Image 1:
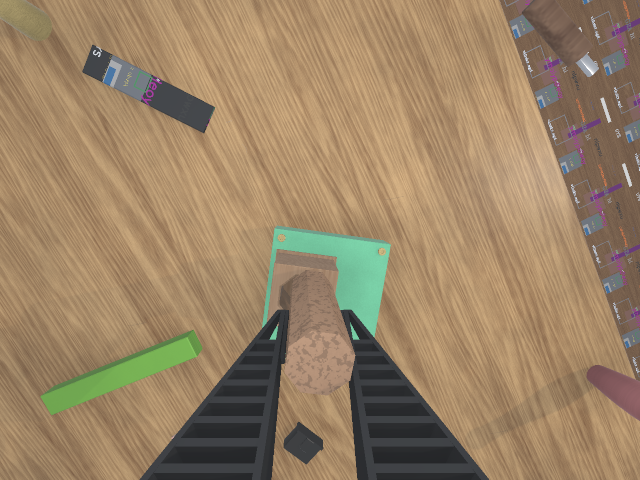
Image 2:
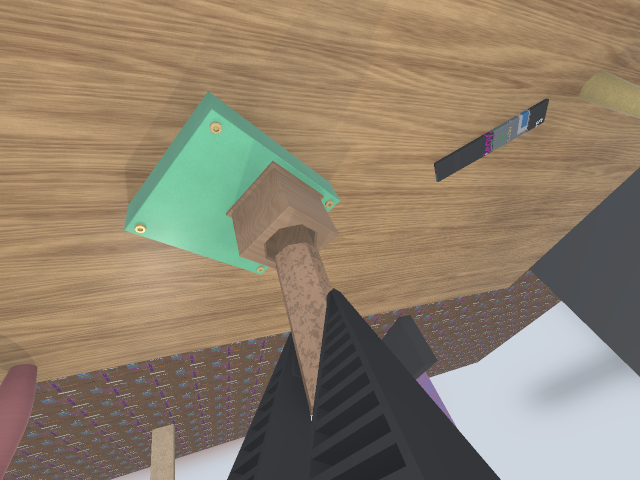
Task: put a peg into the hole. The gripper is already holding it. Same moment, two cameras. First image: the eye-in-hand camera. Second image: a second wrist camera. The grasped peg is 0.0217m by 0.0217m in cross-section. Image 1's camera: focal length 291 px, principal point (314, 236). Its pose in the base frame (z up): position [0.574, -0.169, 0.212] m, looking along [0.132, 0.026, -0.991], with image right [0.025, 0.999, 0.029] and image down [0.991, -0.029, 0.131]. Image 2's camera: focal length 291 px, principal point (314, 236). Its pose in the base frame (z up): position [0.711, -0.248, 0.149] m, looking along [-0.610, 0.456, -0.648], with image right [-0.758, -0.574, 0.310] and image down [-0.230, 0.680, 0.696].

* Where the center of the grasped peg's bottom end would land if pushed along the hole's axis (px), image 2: (295, 254)
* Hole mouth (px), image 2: (291, 245)
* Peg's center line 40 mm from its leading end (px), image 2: (318, 328)

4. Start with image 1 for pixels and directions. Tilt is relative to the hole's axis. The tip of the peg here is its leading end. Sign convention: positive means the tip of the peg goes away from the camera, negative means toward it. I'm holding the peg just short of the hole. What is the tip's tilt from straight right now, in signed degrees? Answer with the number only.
-2

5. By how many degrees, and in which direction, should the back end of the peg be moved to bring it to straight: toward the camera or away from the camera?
2°, toward the camera
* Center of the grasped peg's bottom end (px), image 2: (296, 258)
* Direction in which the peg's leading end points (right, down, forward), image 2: [-0.27, -0.70, 0.66]
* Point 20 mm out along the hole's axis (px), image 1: (301, 312)
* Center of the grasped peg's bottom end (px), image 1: (311, 289)
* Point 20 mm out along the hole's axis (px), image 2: (302, 277)
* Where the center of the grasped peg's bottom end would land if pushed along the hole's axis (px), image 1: (311, 288)

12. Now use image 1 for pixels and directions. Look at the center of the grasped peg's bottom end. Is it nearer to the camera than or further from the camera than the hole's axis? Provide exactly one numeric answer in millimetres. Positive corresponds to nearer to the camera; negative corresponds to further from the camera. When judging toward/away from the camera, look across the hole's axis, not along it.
6

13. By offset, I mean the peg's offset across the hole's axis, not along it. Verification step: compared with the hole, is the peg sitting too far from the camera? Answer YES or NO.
NO
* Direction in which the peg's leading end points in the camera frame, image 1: [-0.05, -0.17, 0.98]
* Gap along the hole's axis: 2 mm
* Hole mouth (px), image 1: (302, 298)
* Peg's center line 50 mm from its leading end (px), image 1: (316, 334)

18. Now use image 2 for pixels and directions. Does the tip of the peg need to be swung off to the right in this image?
No.
